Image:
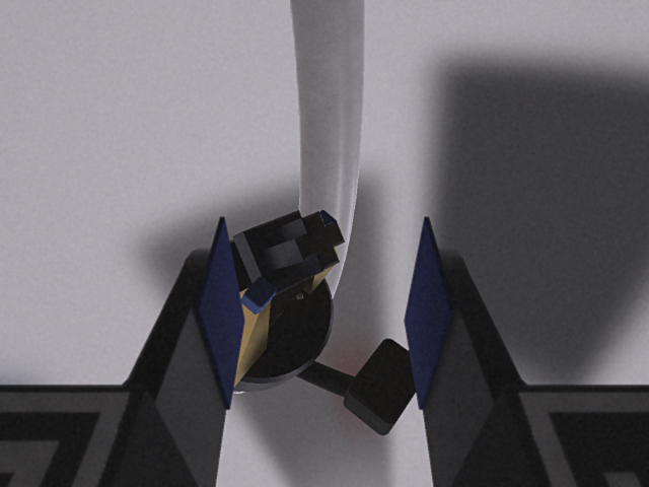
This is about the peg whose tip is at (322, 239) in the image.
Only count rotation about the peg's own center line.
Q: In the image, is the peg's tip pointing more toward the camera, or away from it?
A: toward

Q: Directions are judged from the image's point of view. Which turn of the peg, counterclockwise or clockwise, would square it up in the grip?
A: counterclockwise
